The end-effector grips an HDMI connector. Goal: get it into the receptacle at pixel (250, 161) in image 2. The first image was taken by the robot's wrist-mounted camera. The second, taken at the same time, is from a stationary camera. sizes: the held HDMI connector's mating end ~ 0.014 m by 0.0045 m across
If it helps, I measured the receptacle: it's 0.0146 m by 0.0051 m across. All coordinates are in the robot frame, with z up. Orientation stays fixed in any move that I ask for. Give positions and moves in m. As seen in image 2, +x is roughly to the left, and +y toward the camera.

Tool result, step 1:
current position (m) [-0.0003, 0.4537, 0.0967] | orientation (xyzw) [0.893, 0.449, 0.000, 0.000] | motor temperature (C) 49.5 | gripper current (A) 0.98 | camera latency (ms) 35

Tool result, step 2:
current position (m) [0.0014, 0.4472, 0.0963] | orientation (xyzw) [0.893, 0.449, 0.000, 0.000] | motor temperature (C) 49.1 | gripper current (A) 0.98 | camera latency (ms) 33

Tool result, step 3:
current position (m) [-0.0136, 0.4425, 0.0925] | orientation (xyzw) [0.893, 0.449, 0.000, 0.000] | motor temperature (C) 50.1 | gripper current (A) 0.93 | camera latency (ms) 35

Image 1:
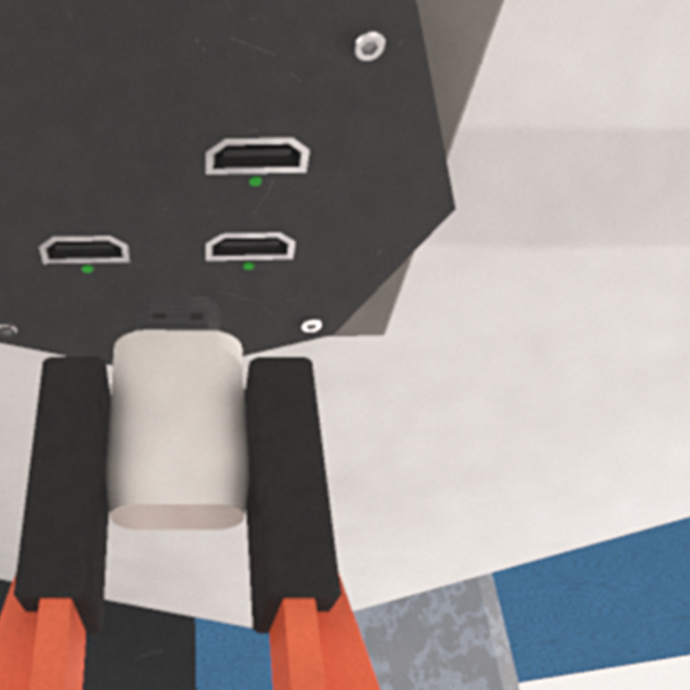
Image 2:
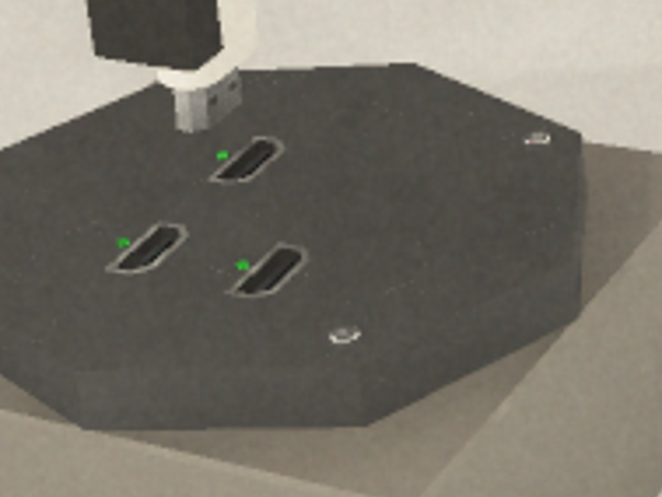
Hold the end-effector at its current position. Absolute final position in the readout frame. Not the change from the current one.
[-0.0136, 0.4425, 0.0925]

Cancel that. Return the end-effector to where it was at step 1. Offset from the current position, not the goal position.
[0.0133, 0.0112, 0.0042]
